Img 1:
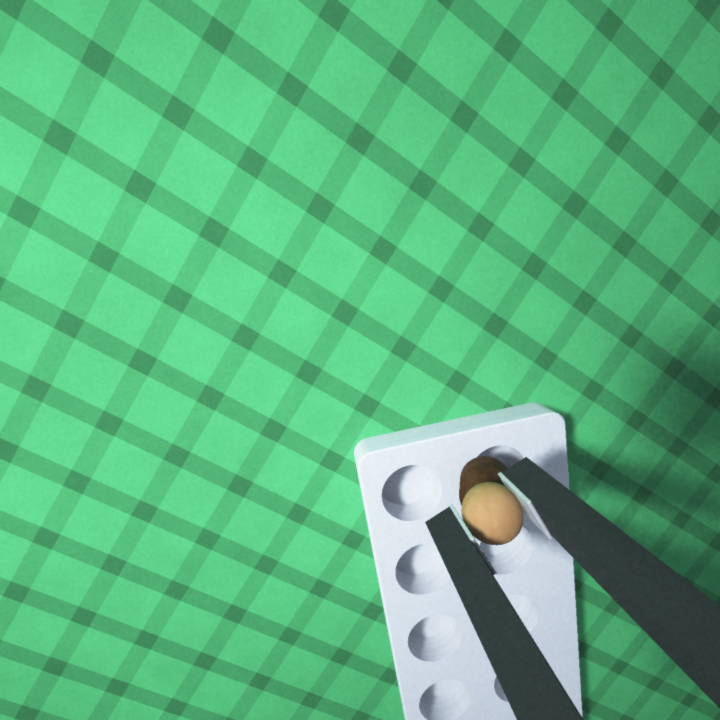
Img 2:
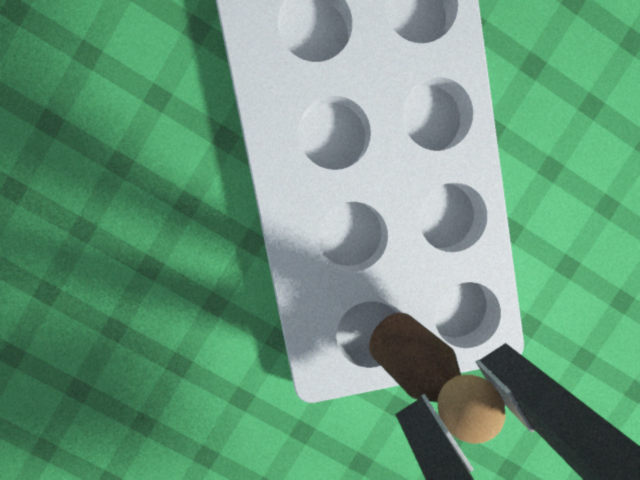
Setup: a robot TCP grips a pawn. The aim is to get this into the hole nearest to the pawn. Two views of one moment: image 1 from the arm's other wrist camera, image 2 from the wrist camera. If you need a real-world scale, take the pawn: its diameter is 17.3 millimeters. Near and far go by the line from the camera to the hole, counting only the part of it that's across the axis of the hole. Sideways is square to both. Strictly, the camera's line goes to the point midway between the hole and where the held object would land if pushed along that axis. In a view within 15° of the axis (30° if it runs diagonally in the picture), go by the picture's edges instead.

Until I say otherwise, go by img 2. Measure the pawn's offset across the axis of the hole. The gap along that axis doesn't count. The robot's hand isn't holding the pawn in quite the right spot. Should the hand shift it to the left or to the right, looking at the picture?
It should shift it to the left.
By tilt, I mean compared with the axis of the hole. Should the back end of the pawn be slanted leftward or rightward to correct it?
It should be slanted leftward.
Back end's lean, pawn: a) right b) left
a
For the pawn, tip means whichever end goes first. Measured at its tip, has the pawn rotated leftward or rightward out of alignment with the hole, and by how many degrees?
Leftward, 12°
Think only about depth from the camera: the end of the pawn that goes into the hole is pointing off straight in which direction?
Toward the camera
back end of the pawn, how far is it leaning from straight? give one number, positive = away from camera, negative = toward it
+24°
